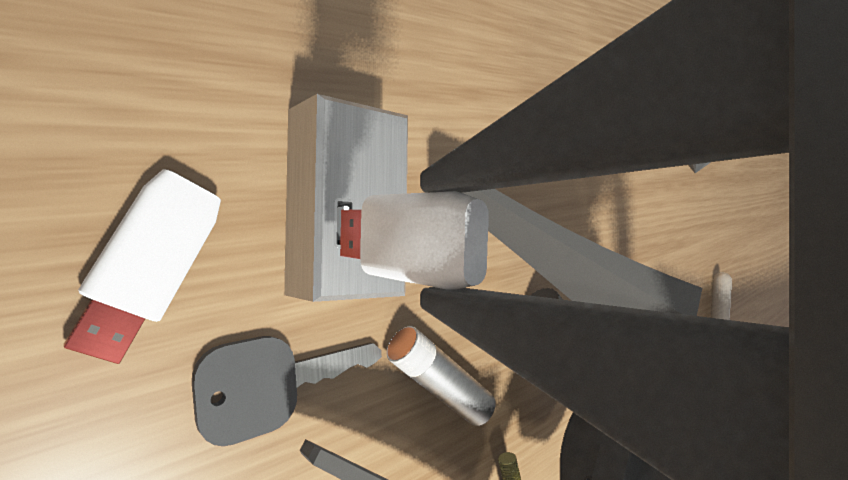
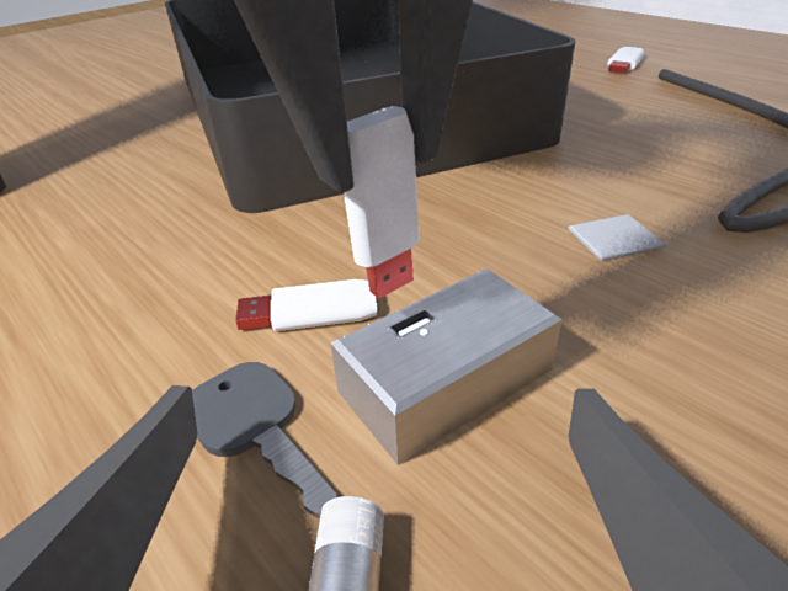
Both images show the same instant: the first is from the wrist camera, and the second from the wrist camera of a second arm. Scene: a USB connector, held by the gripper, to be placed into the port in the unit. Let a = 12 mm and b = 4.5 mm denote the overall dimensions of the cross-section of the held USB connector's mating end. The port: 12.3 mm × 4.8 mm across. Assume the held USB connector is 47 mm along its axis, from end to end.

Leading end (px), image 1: [347, 232]
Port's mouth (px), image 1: [344, 223]
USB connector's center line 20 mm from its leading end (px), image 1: [391, 236]
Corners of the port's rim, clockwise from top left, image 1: [337, 200], [352, 202], [351, 245], [336, 244]
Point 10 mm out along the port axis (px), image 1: [362, 222]
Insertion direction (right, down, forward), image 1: [-0.63, 0.00, 0.77]
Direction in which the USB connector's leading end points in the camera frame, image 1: [-0.63, -0.05, 0.77]
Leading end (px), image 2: [391, 286]
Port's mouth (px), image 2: [412, 322]
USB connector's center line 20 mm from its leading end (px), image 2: [384, 224]
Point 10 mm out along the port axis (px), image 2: [412, 294]
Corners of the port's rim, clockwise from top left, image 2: [389, 326], [425, 309], [435, 318], [399, 336]
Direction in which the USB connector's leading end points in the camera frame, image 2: [0.08, 0.76, 0.65]
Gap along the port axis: 11 mm
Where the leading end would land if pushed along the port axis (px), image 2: [393, 317]
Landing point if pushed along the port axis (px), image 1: [327, 233]
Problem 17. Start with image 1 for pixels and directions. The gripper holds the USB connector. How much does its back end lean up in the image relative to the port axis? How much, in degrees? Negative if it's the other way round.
-3
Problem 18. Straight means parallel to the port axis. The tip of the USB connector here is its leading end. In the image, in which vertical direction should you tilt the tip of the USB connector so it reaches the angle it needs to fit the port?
Down
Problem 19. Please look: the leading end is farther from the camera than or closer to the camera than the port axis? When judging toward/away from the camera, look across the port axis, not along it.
Closer
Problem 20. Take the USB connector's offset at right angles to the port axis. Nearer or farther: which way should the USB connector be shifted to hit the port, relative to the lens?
Farther
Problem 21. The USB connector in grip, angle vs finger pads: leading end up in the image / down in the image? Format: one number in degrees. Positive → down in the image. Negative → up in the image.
-3
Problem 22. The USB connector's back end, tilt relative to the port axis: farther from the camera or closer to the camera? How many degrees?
0 degrees
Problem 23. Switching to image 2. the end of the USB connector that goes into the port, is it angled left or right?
right
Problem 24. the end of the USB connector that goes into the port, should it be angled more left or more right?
left
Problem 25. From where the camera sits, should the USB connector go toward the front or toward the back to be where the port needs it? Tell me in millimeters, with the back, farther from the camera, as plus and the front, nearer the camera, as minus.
-2 mm
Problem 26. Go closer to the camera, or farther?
Closer.
